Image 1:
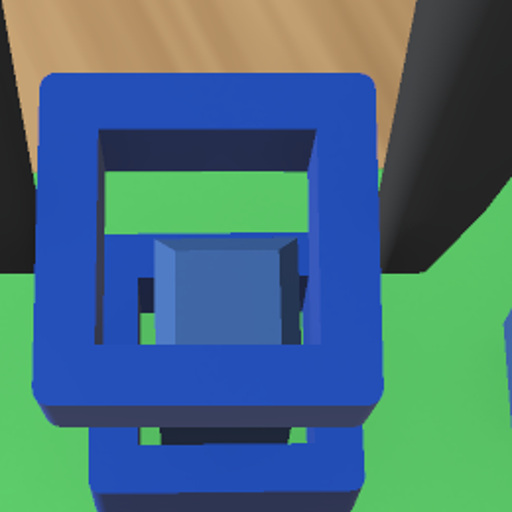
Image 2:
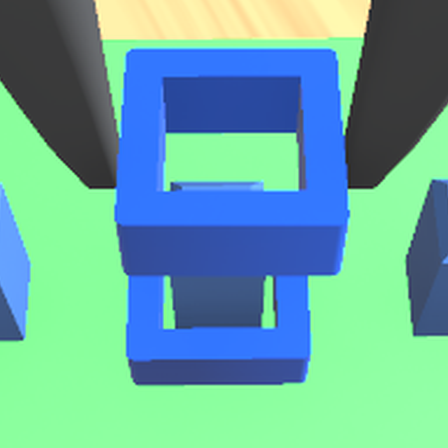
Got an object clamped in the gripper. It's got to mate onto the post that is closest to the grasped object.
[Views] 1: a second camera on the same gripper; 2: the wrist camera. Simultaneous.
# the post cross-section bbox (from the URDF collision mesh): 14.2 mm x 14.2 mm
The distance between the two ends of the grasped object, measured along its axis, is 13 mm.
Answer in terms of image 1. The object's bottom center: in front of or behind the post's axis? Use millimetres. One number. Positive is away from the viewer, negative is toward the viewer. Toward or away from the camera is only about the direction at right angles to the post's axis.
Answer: -0.2
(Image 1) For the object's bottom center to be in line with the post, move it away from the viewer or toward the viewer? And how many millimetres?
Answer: Away, 0.2 mm
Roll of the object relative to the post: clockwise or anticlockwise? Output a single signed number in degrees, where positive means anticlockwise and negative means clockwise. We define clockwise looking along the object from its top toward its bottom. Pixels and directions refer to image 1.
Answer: -1
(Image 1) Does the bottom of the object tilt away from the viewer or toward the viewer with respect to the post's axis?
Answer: Away
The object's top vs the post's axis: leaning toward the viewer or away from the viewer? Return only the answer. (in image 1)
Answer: Toward
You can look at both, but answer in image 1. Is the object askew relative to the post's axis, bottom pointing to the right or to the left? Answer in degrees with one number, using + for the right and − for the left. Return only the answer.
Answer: 0
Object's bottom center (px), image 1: (206, 269)
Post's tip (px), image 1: (227, 299)
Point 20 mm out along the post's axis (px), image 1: (231, 225)
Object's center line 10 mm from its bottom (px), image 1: (207, 242)
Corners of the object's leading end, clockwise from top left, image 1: (51, 119), (361, 119), (369, 427), (44, 427)
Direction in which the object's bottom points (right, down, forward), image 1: [0.00, 0.25, 0.97]
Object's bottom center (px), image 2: (231, 186)
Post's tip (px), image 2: (217, 216)
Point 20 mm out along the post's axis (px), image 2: (215, 146)
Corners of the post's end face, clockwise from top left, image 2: (182, 186), (251, 185), (252, 247), (181, 248)
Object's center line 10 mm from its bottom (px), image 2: (231, 143)
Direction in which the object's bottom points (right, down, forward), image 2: [0.00, 0.59, 0.81]
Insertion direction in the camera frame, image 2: [0.00, 0.50, 0.87]
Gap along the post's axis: 8.8 mm
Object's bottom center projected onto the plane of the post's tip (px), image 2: (231, 216)
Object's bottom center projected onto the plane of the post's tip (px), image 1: (206, 300)
